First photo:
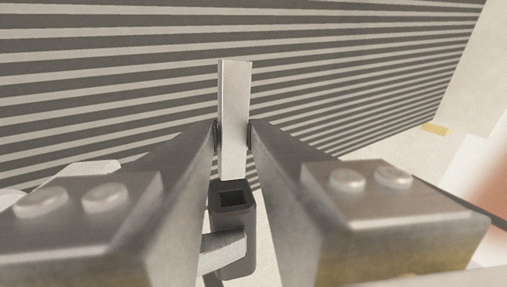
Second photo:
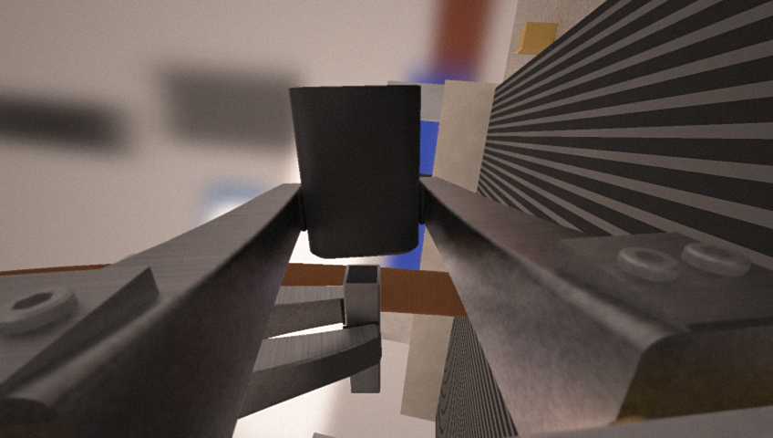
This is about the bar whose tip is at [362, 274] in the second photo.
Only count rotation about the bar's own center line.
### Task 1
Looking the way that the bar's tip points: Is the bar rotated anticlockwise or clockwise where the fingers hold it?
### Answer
Anticlockwise

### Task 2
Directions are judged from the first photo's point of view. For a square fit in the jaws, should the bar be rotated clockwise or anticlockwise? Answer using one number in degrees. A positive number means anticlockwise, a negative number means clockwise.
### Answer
-11

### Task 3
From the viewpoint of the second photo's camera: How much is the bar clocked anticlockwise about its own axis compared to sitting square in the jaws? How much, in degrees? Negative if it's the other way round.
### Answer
-11

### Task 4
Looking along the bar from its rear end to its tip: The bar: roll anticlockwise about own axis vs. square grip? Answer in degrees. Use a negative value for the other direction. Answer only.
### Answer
11
